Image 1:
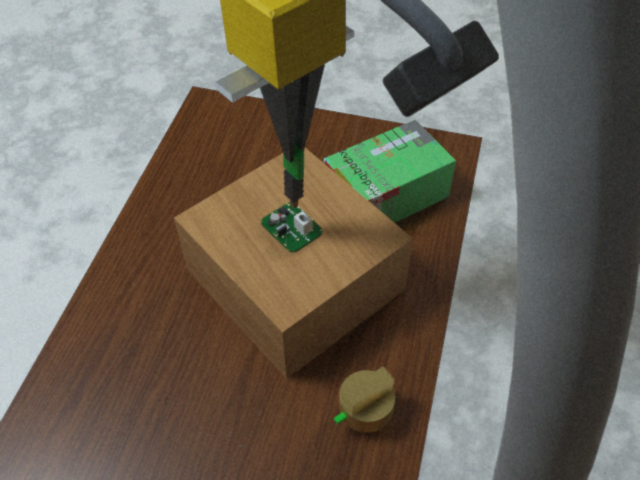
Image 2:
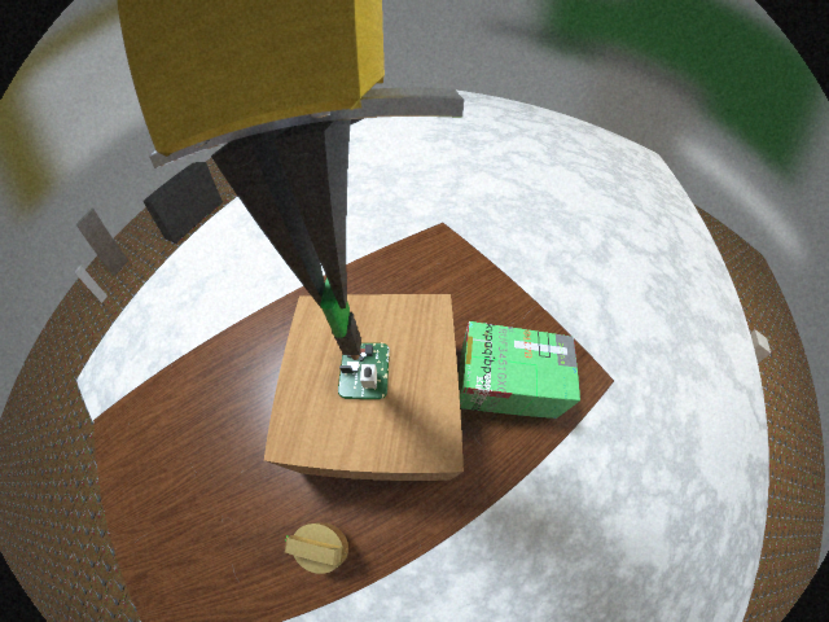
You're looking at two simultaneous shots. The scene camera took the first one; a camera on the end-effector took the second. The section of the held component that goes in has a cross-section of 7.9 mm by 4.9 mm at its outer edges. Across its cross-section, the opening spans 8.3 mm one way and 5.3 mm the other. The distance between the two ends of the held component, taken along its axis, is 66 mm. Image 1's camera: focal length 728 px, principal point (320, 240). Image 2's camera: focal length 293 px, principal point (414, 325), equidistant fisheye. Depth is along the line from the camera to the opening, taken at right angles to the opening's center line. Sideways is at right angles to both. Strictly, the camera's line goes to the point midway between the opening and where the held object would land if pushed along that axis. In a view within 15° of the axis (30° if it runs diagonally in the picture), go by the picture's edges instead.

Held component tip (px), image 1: (294, 204)
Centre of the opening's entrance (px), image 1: (303, 218)
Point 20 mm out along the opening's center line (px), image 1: (302, 202)
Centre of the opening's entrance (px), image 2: (367, 372)
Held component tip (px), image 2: (355, 354)
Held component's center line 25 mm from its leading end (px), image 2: (347, 335)
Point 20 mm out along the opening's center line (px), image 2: (363, 358)
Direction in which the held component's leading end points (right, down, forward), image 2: [0.01, 0.52, 0.85]
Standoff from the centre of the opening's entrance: 17.5 mm
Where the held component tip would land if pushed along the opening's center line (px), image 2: (360, 367)
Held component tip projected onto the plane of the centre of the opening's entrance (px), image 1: (294, 218)

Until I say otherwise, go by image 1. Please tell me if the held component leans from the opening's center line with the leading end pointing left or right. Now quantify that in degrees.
1.5° left

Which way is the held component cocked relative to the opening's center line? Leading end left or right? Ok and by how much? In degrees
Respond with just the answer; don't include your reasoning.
1.5° left

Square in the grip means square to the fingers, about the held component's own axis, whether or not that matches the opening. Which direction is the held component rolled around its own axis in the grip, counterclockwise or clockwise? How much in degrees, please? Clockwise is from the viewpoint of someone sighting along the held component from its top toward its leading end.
Can't tell exactly from this view: probably between 11.0° clockwise and 17.0° counterclockwise. A closer look or another angle would help.

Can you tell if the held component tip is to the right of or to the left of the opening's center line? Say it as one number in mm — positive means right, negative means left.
-6.9

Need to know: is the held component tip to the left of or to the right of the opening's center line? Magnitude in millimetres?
6.9 mm left

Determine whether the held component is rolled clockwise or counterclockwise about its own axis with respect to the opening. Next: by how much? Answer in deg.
Hard to tell from this view: probably between 19.0° clockwise and 9.0° counterclockwise. A closer look or another angle would help.

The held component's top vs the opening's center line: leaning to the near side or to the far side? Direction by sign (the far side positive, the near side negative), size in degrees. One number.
-2.3

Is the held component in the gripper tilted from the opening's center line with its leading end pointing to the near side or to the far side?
Far side

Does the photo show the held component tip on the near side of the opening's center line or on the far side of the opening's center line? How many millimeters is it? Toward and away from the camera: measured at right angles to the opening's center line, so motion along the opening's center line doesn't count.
0.3 mm to the near side
